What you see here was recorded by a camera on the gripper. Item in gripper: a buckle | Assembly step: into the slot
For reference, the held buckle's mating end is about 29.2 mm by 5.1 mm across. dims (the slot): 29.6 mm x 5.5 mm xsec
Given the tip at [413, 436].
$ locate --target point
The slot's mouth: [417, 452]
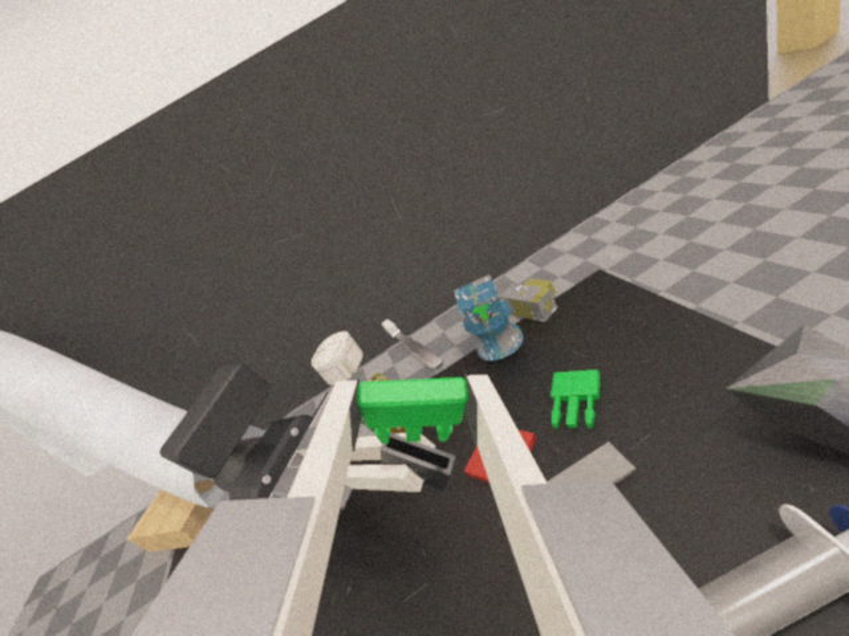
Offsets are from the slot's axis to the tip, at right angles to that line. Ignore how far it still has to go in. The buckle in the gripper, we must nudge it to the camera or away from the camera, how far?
Away from the camera, 3 mm.
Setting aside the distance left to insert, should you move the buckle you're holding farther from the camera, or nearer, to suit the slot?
Farther
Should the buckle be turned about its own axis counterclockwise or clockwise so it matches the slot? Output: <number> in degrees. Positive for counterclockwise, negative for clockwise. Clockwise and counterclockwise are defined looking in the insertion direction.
-23
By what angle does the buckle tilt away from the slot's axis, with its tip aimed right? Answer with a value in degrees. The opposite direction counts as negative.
1
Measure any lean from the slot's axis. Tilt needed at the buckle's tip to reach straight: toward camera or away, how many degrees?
Toward, 7°
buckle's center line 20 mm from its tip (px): [413, 420]
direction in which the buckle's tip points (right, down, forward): [-0.02, 0.53, 0.85]
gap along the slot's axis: 25 mm
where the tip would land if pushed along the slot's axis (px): [411, 458]
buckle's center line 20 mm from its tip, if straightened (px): [415, 413]
